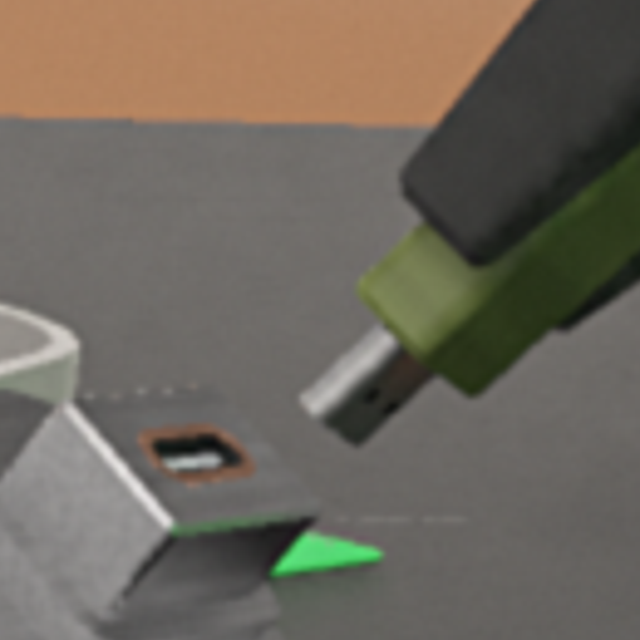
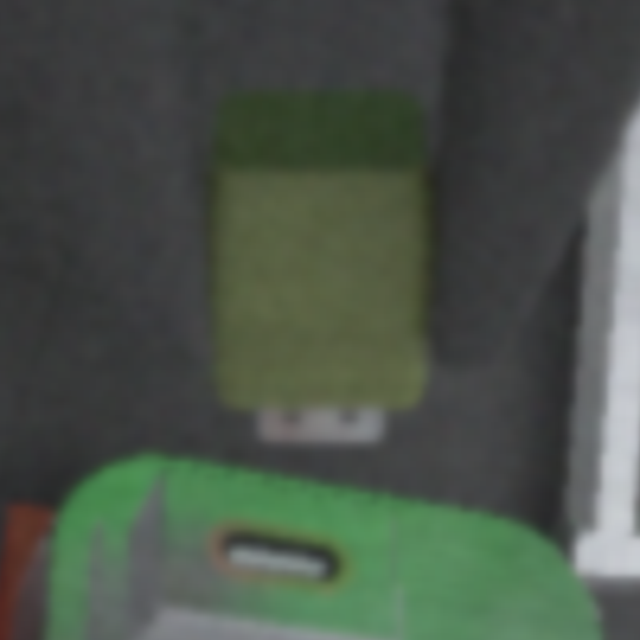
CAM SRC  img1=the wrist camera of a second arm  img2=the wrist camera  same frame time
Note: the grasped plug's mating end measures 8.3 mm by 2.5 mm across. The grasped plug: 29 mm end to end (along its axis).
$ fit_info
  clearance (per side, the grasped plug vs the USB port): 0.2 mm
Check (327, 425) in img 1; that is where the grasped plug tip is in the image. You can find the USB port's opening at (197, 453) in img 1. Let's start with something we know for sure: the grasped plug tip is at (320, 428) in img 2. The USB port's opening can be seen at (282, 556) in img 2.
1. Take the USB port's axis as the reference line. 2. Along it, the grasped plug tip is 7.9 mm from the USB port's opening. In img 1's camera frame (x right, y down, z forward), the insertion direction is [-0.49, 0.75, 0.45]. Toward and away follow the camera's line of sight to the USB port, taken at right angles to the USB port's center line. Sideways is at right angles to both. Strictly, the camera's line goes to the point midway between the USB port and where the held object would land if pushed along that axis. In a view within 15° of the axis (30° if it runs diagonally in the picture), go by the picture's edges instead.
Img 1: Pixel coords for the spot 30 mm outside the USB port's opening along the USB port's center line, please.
(486, 95)

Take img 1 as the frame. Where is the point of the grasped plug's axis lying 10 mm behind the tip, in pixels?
(449, 311)

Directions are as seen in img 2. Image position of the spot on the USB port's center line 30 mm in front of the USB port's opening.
(464, 305)

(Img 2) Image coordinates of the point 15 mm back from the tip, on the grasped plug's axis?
(320, 291)

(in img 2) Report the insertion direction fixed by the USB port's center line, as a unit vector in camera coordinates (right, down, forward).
[-0.35, 0.51, 0.79]

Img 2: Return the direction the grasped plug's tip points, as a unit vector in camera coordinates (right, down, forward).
[0.00, 0.53, 0.85]

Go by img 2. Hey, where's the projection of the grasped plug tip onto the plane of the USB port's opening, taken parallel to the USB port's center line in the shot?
(279, 487)

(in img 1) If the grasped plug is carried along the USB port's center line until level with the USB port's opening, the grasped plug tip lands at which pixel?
(253, 515)

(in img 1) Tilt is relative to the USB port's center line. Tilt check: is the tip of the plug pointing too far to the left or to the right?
left

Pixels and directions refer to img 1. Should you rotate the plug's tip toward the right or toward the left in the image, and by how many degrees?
Toward the right, 8°

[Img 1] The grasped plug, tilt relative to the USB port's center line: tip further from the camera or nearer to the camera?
nearer

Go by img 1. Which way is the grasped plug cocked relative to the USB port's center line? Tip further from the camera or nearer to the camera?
nearer

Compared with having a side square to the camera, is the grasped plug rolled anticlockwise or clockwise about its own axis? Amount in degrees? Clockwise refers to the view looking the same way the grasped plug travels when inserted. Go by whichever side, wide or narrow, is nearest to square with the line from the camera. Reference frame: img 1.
21° clockwise

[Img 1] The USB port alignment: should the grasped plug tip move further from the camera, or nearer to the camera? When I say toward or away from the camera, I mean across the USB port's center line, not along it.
further

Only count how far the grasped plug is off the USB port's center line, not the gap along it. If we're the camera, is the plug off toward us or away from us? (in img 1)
toward us

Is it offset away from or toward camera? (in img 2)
Away
